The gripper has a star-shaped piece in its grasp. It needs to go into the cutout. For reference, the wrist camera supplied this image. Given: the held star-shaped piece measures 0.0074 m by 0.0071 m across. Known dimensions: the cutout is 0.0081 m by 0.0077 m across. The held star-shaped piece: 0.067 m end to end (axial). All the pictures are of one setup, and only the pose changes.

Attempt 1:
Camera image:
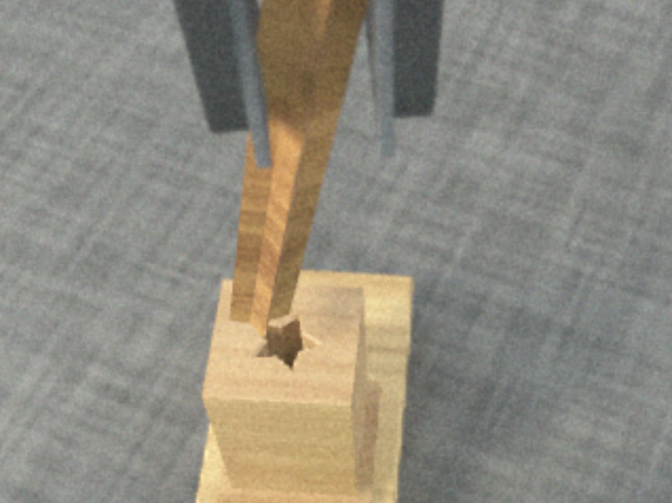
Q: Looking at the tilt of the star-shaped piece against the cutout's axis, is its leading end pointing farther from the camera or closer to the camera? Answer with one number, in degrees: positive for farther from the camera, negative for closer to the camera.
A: 16

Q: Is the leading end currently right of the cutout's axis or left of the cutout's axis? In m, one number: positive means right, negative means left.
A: -0.0026

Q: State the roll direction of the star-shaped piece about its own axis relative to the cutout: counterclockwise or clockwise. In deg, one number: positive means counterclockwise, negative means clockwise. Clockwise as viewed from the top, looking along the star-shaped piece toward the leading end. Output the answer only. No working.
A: -1

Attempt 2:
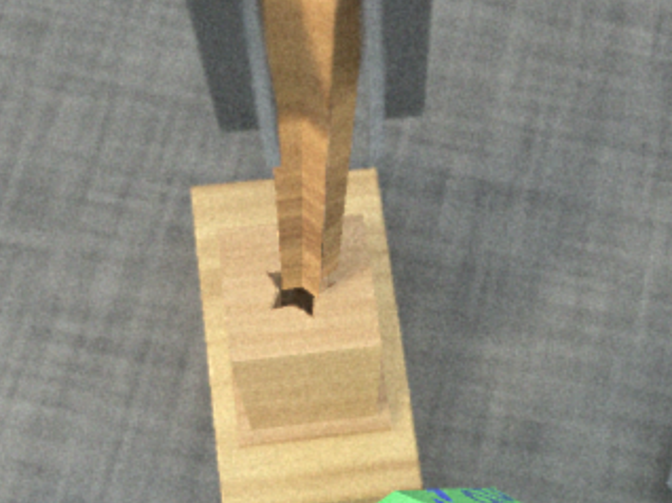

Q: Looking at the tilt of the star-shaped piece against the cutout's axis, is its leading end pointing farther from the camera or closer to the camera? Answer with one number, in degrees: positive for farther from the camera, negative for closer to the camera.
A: 10

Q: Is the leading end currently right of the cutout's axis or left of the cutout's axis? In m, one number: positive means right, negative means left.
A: 0.0013

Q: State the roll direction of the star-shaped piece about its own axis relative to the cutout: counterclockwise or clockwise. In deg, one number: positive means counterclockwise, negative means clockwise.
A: -2

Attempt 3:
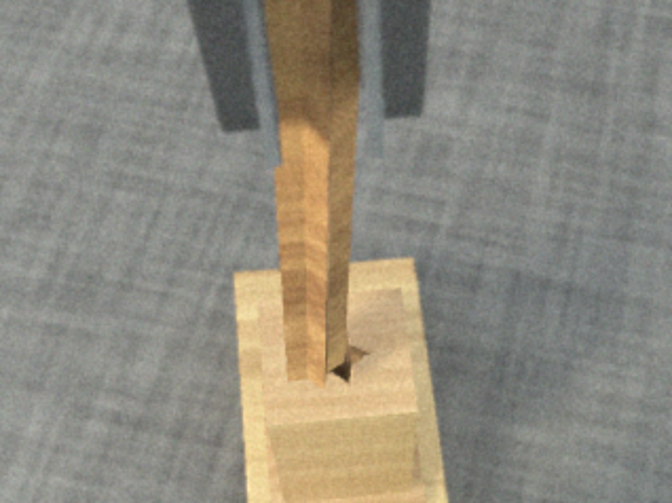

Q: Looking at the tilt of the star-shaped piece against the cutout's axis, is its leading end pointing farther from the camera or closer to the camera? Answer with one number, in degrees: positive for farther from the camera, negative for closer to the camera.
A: 1

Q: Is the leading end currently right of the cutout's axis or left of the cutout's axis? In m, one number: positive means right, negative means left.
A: -0.0030

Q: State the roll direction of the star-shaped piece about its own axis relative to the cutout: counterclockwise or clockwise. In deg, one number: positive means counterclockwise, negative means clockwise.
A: -1

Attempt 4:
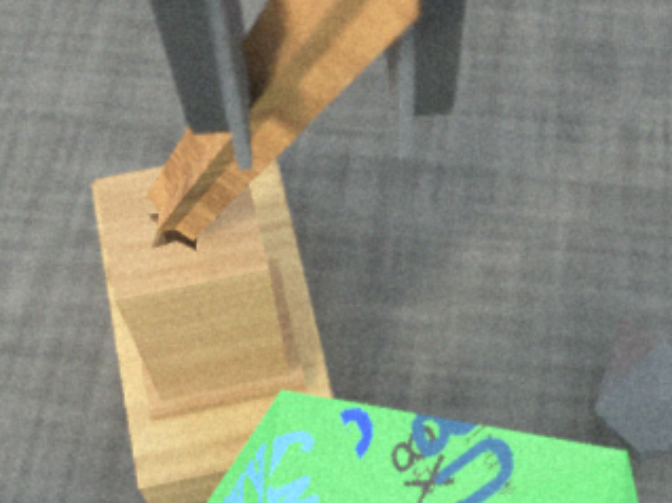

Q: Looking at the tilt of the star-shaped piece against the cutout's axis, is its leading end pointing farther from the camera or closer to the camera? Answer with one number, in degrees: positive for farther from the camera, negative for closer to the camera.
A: 31

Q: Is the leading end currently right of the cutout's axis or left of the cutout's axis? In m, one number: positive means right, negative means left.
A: 0.0000

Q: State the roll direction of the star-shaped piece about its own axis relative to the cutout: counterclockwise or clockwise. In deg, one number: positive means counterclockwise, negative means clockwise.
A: 3

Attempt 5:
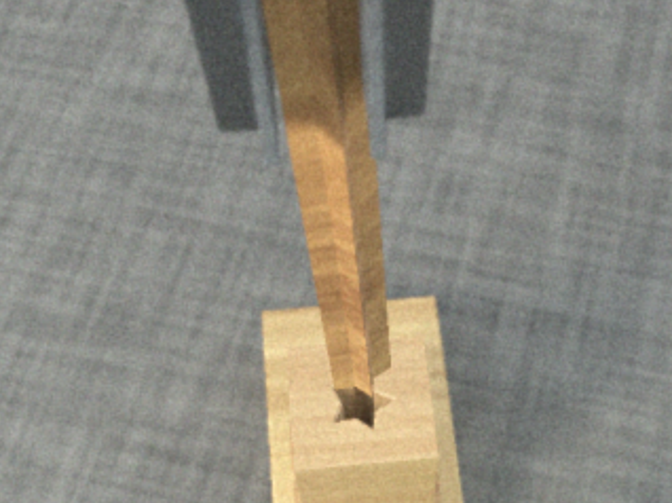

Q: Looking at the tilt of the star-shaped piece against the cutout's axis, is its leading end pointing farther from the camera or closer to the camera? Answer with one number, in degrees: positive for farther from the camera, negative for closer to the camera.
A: 0

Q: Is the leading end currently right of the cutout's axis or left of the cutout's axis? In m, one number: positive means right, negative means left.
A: 0.0001

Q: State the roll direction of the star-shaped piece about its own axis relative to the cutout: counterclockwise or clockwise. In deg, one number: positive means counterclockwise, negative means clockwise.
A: 0

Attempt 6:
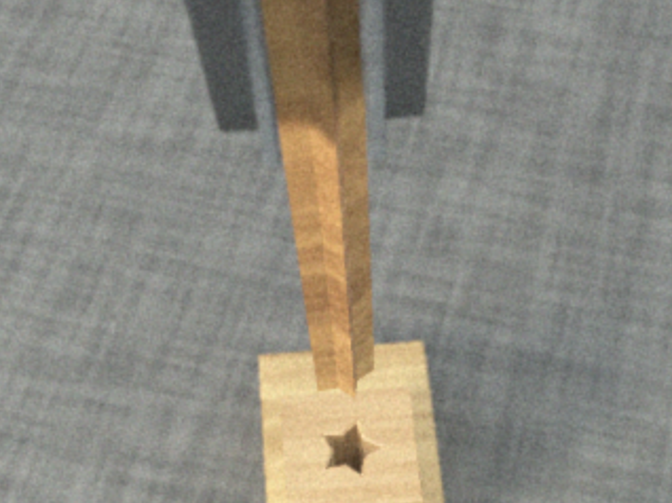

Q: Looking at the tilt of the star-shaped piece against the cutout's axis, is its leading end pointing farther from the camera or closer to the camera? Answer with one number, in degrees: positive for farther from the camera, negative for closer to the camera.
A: 0

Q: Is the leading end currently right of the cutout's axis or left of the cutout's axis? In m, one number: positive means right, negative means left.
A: 0.0000

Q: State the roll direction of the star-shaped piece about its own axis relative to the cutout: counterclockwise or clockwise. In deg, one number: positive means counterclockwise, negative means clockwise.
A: 0

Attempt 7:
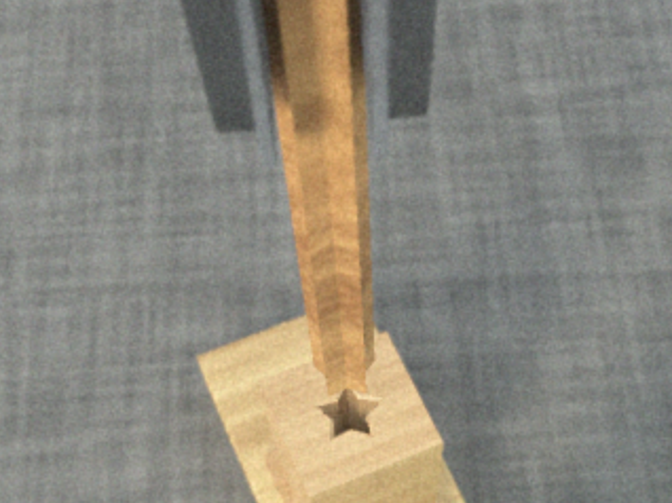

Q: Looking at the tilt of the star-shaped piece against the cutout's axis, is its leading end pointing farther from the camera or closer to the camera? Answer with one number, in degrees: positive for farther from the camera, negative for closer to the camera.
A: -1

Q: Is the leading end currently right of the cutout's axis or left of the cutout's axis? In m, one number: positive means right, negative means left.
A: -0.0001

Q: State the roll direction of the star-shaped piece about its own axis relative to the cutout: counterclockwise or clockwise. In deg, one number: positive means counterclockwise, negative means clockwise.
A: 0
